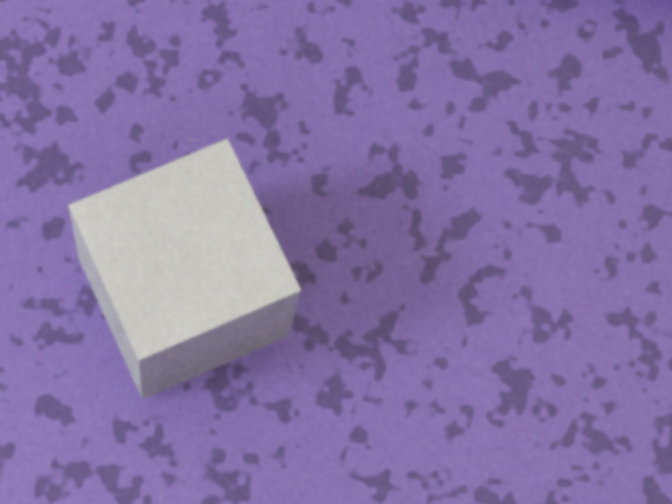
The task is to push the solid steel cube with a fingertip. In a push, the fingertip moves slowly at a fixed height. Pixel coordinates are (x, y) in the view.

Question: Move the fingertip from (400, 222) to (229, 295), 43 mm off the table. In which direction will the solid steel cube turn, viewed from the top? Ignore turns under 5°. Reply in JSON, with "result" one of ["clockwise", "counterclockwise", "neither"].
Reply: {"result": "clockwise"}
